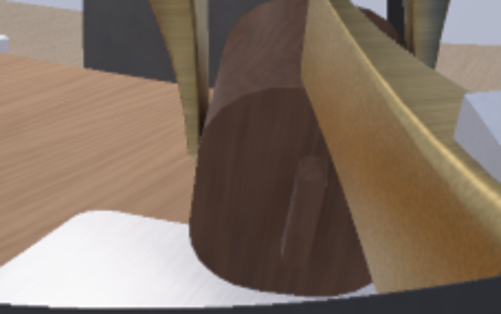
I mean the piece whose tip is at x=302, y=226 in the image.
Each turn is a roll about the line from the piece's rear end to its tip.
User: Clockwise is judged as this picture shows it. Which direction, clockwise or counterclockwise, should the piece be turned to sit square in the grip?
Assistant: counterclockwise

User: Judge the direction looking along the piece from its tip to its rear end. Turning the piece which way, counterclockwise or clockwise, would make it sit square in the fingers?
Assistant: counterclockwise

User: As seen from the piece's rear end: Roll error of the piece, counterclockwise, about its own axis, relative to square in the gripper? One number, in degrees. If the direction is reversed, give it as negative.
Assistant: 11

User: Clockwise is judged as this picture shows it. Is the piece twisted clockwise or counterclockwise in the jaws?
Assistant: clockwise
